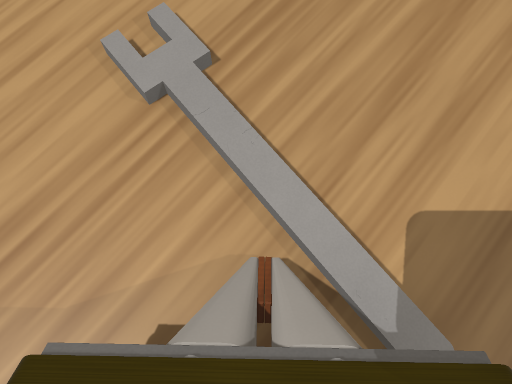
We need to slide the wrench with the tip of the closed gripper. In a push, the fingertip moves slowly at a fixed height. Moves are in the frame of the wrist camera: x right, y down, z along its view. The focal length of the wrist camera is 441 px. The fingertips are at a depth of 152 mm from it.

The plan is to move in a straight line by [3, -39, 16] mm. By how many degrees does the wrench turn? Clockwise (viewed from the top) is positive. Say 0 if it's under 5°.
-13
